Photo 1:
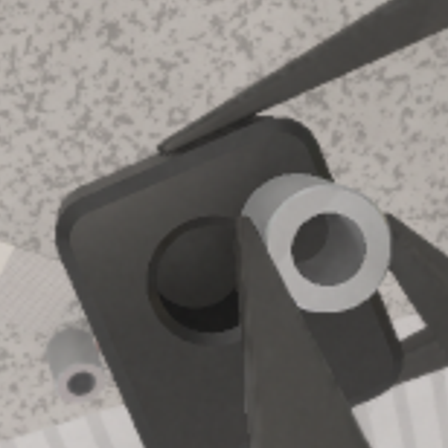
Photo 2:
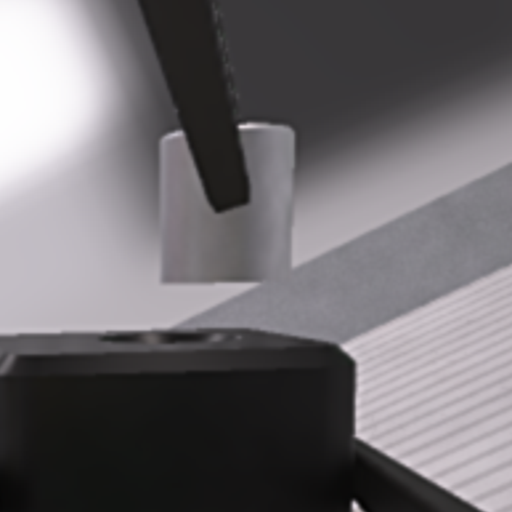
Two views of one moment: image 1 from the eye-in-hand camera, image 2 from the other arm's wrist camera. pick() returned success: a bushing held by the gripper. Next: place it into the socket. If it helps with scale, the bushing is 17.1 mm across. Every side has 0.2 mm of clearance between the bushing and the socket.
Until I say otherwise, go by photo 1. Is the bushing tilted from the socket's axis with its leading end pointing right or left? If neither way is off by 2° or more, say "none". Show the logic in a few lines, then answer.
Leading end at (295,230)
10 mm back along its center line: (311,239)
If it were straight, that would be at (311,239)
The difference has a component of 0.0 px right
At about 7.15 px/mm, that's 0.0 / 7.15 = 0.0 mm
Its rear end leans asin(0.0 / 10) = 0° that way
Answer: none
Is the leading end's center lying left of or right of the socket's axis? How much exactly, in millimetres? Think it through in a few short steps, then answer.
Leading end at (295,230), socket at (212,281)
Gap along the axis ≈ 8.5 mm
Pushed straight in, it lands at (283,223)
Its miss has a component of 69.6 px right
Scale that way ≈ 6.32 px/mm
Offset = 69.6 / 6.32 = 11.0 mm
Answer: Right, 11.0 mm
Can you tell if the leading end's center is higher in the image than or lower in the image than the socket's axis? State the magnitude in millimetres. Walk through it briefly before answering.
Leading end at (295,230), socket at (212,281)
Gap along the axis ≈ 8.5 mm
Pushed straight in, it lands at (283,223)
Its miss has a component of 57.8 px up in the image
Scale that way ≈ 6.22 px/mm
Offset = 57.8 / 6.22 = 9.3 mm
Answer: Higher, 9.3 mm
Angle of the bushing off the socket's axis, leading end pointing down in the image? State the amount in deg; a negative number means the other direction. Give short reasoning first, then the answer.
Leading end at (295,230)
10 mm back along its center line: (311,239)
If it were straight, that would be at (311,239)
The difference has a component of 0.0 px down in the image
At about 7.05 px/mm, that's 0.0 / 7.05 = 0.0 mm
Its rear end leans asin(0.0 / 10) = 0° that way
Answer: 0
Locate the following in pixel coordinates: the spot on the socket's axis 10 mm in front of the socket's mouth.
(222,293)
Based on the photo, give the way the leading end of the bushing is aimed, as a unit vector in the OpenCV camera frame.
[0.00, -0.10, 0.99]
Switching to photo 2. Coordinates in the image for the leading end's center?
(224,281)
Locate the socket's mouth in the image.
(167,337)
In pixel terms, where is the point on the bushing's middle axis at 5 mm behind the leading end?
(224,244)
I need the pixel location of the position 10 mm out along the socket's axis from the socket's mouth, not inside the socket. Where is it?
(167,271)
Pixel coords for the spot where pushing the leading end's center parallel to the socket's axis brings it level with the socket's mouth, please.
(223,343)
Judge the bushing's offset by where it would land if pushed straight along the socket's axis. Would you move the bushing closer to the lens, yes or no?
No
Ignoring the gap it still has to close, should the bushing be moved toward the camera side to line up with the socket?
No
